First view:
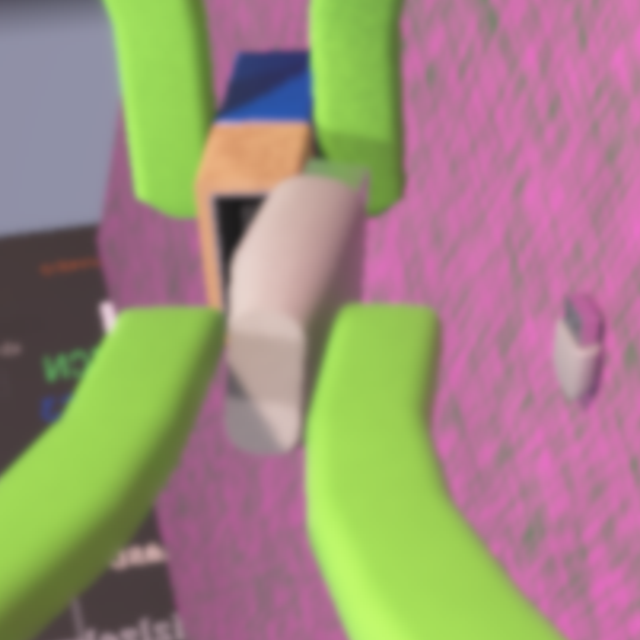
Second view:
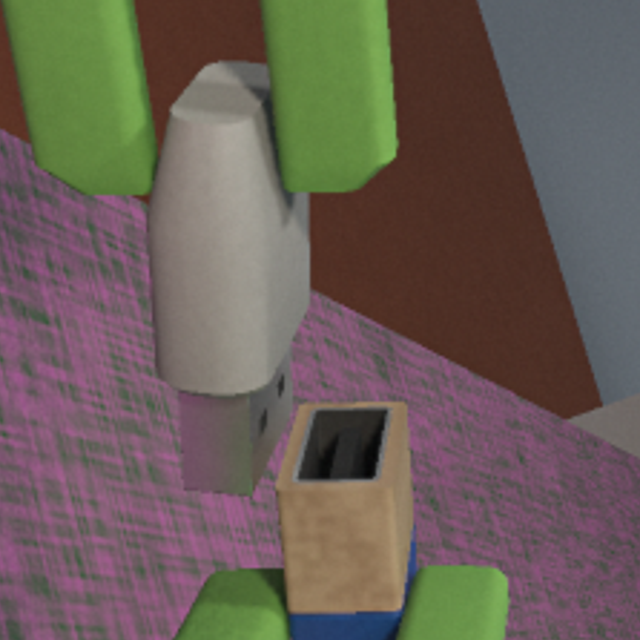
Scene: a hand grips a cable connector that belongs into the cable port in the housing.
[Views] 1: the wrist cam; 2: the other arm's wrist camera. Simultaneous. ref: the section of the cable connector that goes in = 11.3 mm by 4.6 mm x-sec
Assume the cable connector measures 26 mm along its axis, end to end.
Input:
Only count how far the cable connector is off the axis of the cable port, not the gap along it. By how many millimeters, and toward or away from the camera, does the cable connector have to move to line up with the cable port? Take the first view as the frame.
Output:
5.1 mm away from the camera.

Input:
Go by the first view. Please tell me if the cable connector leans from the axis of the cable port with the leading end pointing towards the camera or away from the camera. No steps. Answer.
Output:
away

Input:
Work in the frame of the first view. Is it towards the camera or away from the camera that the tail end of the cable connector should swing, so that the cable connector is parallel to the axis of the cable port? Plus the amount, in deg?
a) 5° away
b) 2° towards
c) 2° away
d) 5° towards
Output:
a

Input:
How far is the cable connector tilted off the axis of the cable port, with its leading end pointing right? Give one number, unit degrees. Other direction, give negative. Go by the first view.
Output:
6

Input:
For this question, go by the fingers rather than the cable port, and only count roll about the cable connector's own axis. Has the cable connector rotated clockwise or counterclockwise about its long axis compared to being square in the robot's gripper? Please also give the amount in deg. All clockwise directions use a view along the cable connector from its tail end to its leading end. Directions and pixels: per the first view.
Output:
clockwise, 7°

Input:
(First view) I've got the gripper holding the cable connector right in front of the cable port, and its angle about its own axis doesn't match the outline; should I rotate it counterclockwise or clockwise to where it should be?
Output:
Rotate it 7° counterclockwise.

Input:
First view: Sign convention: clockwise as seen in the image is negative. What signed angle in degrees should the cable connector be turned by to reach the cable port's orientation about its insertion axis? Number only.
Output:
7
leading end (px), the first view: (335, 230)
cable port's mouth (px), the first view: (254, 263)
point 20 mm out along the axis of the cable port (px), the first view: (218, 410)
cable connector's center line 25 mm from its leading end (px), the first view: (265, 379)
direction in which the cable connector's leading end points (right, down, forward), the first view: [0.07, -0.41, 0.91]
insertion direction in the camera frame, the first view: [-0.01, -0.51, 0.86]
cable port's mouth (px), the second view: (344, 443)
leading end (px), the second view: (240, 451)
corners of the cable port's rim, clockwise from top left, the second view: (315, 410), (388, 408), (374, 479), (296, 481)
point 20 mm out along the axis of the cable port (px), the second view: (321, 164)
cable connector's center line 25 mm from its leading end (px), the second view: (227, 100)
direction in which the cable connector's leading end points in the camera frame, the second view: [-0.09, 0.83, 0.55]
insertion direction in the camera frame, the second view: [0.00, 0.89, 0.45]
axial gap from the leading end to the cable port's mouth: 1.2 mm
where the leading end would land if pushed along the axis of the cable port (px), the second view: (241, 466)
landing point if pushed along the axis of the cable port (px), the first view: (336, 222)

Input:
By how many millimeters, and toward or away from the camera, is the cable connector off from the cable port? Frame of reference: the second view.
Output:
2.4 mm toward the camera.

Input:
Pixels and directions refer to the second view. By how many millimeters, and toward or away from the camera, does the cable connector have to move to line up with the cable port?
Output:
2.4 mm away from the camera.

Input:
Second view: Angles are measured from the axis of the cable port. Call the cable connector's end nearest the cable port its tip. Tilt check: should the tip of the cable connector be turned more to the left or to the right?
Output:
right

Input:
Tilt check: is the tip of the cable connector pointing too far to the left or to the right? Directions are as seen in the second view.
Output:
left

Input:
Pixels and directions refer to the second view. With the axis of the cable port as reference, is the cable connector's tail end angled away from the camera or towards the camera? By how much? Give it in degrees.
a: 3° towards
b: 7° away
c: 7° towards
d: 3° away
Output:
c

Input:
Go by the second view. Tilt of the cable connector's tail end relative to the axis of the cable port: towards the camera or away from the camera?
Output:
towards
